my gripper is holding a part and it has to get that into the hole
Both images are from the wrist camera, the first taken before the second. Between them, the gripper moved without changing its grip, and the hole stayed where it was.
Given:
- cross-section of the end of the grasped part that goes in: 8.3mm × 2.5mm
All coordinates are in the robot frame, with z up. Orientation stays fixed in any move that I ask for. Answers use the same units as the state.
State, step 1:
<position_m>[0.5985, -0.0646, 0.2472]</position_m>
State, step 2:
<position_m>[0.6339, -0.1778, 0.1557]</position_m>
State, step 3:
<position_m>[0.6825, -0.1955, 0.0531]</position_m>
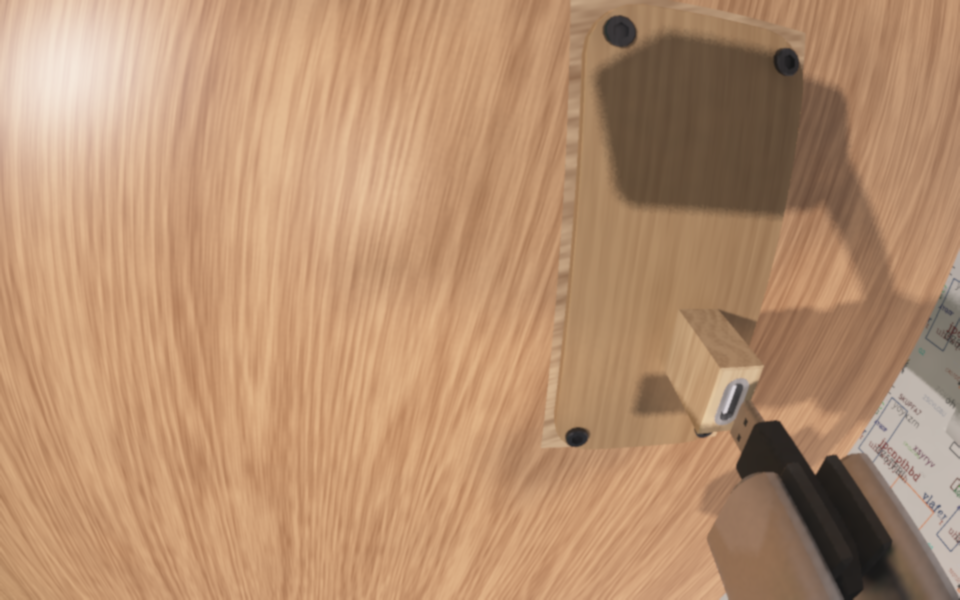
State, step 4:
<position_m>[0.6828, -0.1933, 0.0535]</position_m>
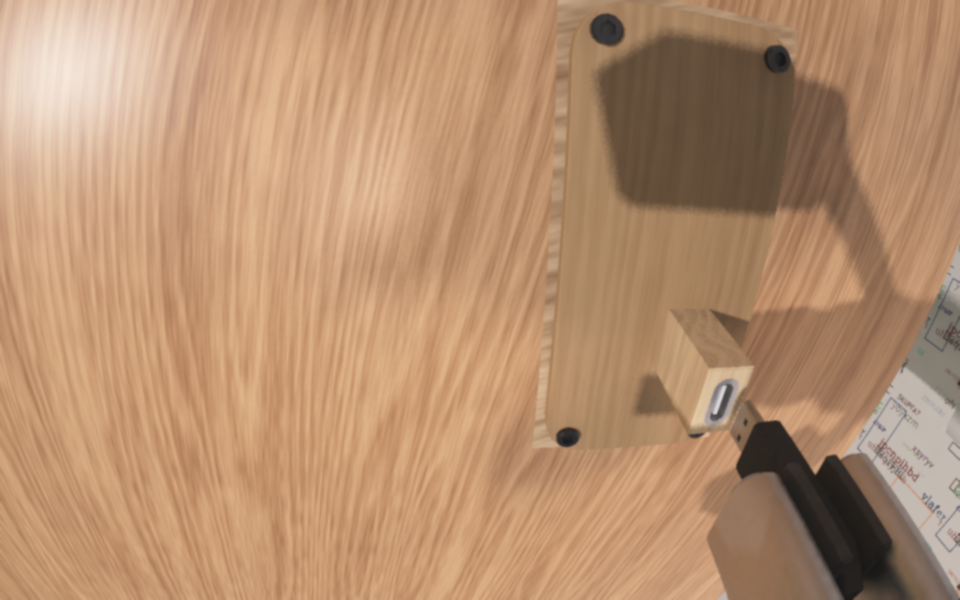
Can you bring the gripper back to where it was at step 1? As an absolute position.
[0.5985, -0.0646, 0.2472]
